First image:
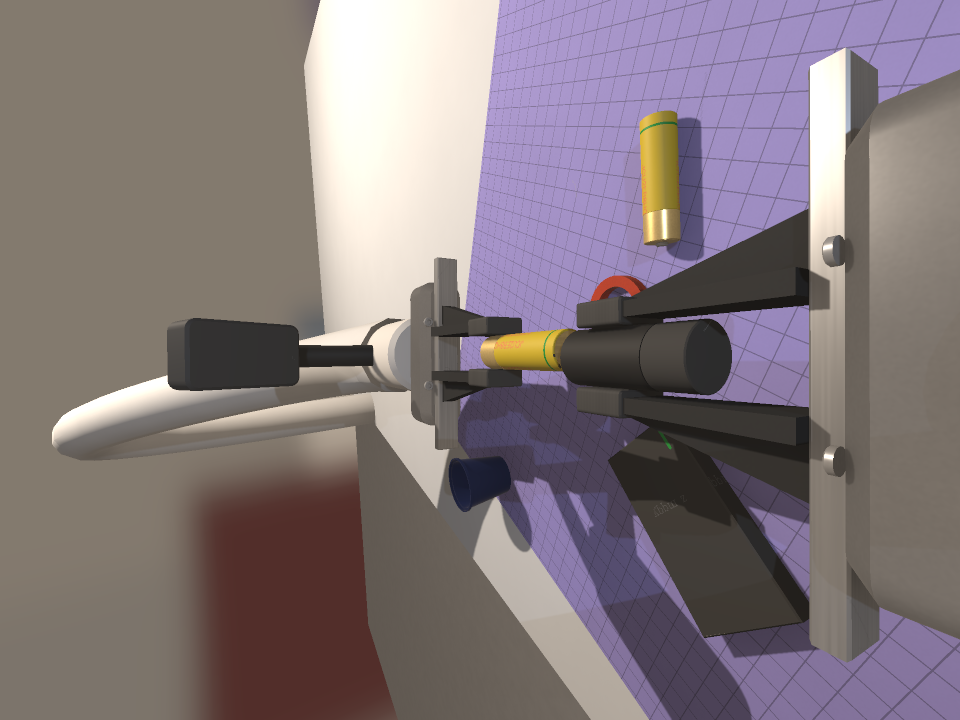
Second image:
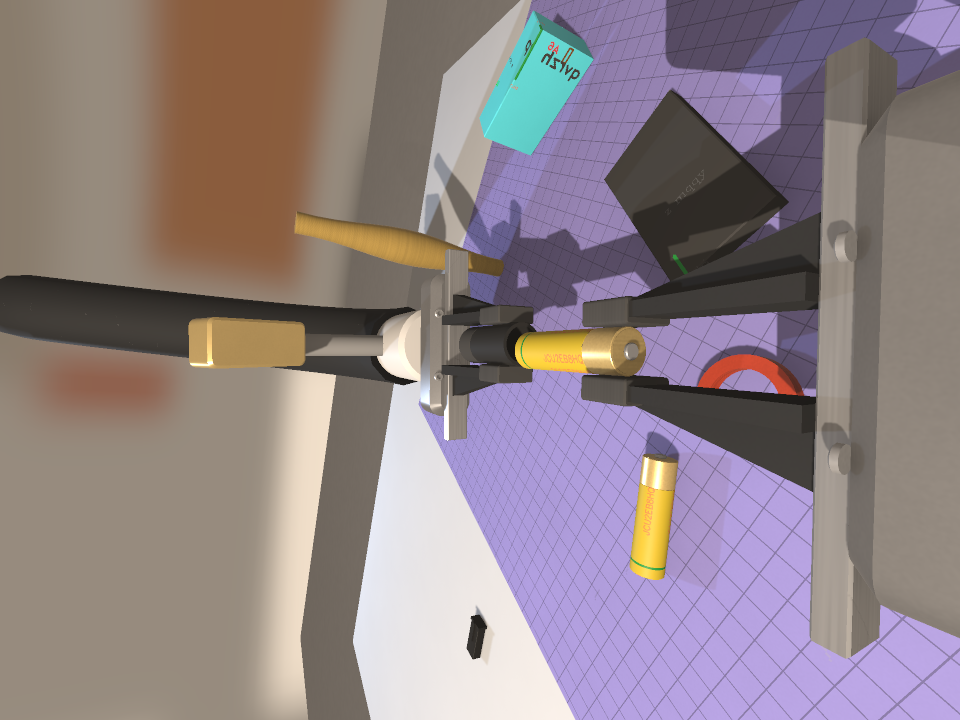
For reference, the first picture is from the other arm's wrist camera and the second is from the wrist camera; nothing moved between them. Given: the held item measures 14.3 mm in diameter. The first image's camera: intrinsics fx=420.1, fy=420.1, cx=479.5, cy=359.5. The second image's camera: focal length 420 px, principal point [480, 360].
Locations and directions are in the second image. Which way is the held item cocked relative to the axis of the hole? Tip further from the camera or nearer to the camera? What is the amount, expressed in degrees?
0 degrees
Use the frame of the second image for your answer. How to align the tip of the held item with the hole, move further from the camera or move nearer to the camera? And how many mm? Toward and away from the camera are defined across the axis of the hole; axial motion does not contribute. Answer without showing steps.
further, 0.1 mm
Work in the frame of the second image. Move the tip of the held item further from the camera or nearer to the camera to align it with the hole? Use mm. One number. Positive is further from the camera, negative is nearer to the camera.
+0.1
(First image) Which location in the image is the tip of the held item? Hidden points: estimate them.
[570, 350]
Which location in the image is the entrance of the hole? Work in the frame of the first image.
[582, 357]
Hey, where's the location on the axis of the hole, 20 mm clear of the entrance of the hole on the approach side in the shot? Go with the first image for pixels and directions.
[543, 357]
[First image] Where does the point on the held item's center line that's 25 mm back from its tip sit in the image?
[527, 351]
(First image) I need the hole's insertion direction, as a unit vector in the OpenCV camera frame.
[0.47, 0.00, -0.88]
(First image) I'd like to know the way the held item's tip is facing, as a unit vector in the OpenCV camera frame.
[0.47, 0.00, -0.88]
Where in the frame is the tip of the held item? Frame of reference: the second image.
[529, 350]
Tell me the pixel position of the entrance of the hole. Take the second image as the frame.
[522, 344]
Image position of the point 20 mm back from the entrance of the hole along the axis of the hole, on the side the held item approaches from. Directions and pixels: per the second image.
[552, 343]
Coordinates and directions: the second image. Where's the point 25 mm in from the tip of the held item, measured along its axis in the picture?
[571, 350]
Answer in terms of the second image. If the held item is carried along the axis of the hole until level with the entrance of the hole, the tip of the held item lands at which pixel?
[522, 350]
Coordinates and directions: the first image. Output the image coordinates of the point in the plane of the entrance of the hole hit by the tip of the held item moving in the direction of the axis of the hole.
[581, 349]
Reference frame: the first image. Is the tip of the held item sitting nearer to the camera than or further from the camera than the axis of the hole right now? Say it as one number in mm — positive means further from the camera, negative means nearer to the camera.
0.0
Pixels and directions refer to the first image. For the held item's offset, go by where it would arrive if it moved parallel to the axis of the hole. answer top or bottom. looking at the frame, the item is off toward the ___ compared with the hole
top
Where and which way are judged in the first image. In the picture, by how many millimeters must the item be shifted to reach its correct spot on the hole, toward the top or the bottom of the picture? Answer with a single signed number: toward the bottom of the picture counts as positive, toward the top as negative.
+2.5 mm
